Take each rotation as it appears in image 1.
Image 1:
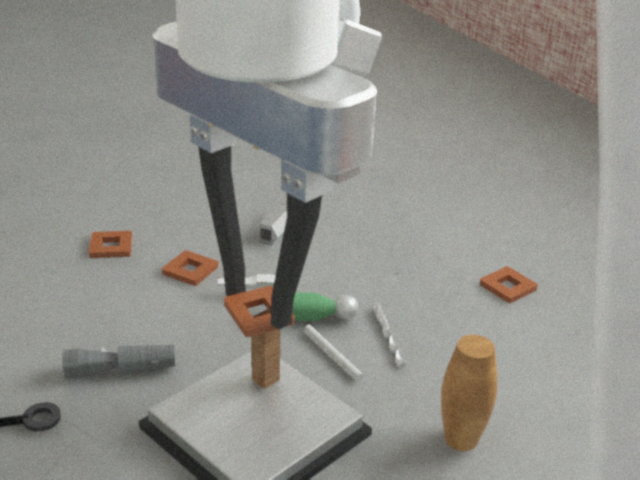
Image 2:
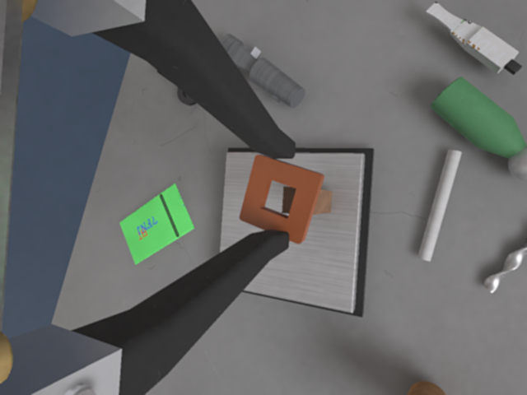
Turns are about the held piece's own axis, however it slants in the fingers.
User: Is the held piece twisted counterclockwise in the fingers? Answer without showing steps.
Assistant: No
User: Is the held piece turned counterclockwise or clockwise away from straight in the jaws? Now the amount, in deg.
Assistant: 15 degrees clockwise
